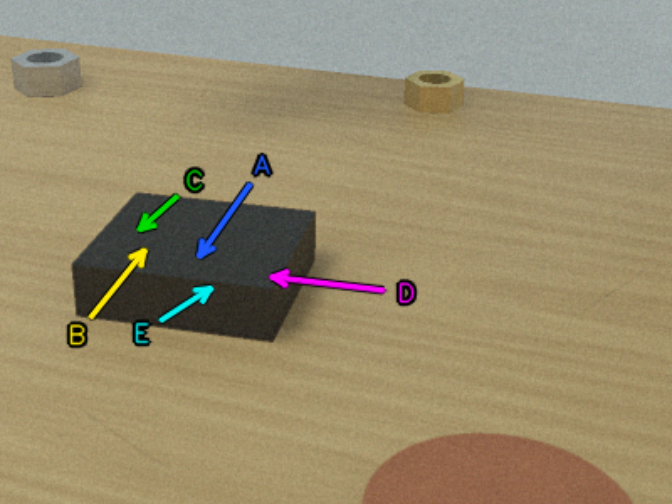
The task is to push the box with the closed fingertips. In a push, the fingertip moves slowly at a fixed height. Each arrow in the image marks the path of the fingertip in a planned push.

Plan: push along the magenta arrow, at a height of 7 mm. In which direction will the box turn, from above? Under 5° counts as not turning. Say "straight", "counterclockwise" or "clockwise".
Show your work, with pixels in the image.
The push goes from (382, 290) to (272, 277).
In the image, it goes mostly left.
The center of mass is at (199, 262). Projected to the push's height, it's at (200, 273).
The push's line passes through the center of mass.
Pushing left, through the center of mass, slides it with almost no turn.
Answer: straight
